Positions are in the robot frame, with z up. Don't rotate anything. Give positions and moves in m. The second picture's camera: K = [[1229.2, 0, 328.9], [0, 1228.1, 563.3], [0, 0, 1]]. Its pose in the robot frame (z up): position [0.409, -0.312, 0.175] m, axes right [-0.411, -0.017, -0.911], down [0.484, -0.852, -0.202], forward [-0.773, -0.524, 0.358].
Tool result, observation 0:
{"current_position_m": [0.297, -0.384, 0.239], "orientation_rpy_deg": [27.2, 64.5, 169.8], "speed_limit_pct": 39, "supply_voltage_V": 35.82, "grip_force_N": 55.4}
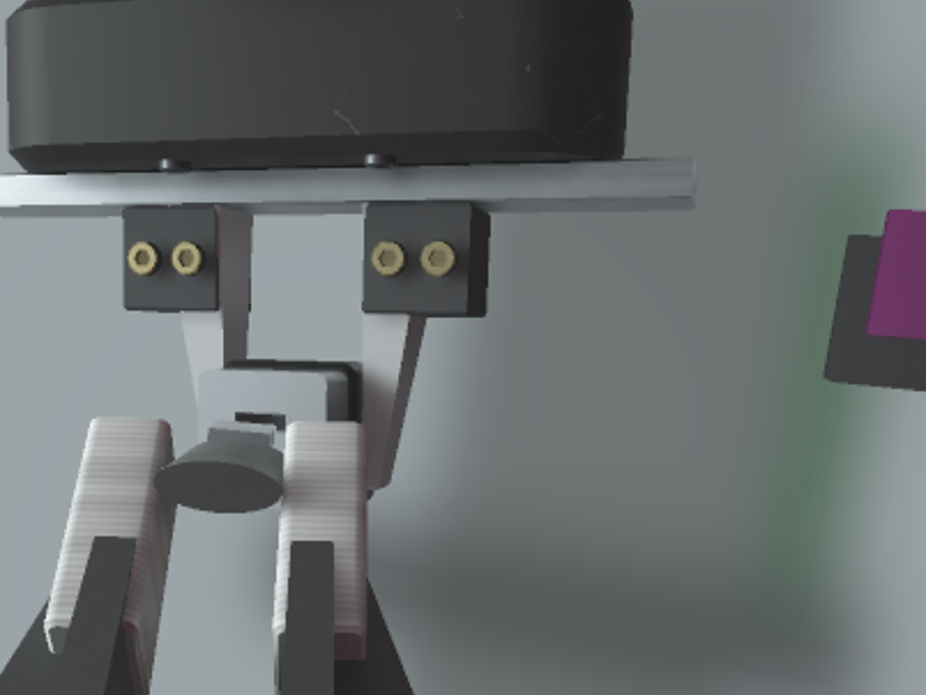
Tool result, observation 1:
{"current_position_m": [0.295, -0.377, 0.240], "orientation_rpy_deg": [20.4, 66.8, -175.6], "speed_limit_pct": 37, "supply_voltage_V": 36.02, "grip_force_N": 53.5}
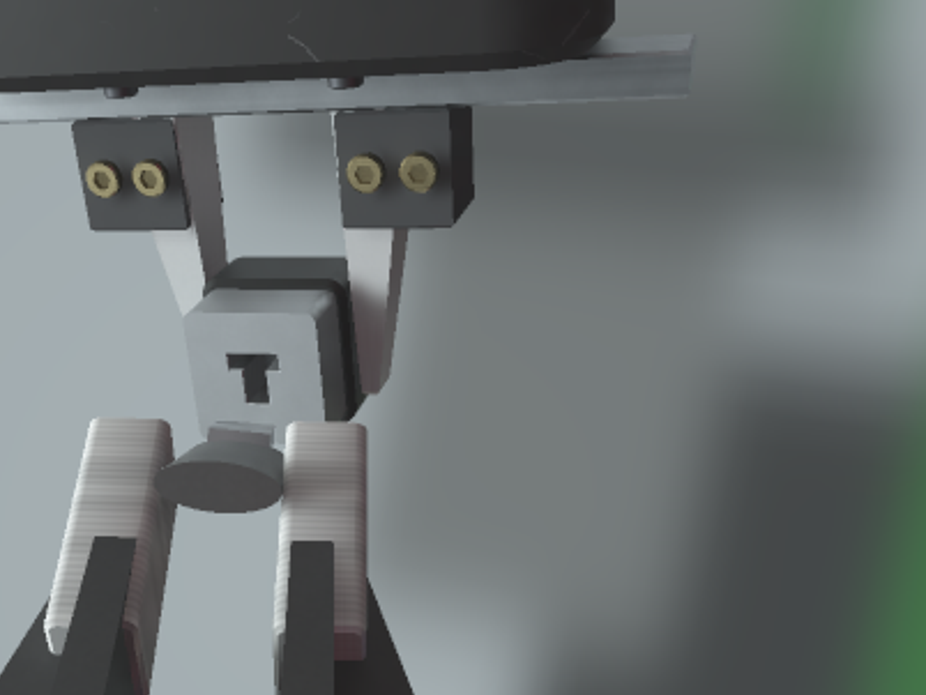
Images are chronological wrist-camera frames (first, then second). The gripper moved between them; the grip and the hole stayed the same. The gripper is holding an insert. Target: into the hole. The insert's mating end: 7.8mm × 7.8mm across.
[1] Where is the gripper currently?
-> [0.295, -0.377, 0.240]
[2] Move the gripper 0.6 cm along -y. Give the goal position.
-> [0.295, -0.383, 0.240]
